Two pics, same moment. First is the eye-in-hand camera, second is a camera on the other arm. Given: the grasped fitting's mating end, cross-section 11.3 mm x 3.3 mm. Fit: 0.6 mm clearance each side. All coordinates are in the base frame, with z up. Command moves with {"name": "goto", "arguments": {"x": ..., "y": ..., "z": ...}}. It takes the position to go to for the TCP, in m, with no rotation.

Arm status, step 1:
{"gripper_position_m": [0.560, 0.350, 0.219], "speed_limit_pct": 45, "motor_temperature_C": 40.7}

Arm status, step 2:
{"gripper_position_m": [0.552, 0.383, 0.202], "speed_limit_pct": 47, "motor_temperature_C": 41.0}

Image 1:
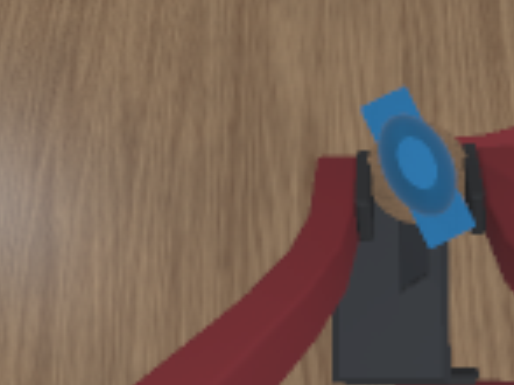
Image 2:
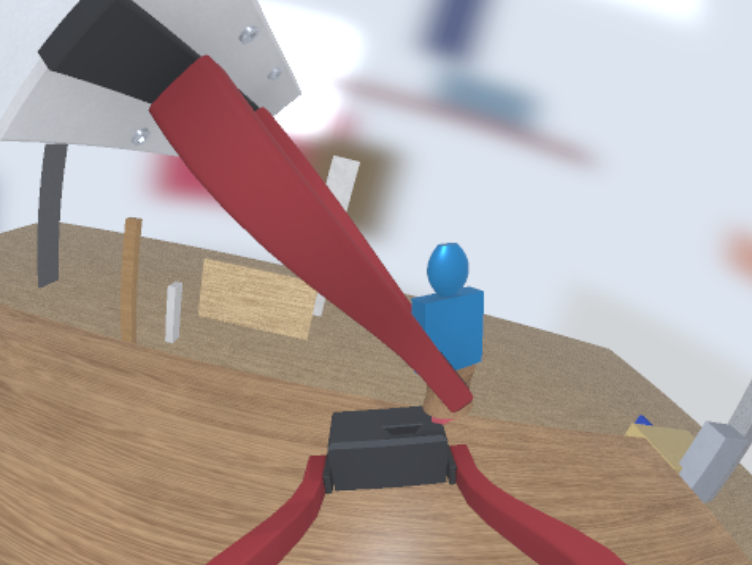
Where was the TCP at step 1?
[0.560, 0.350, 0.219]

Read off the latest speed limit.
47%
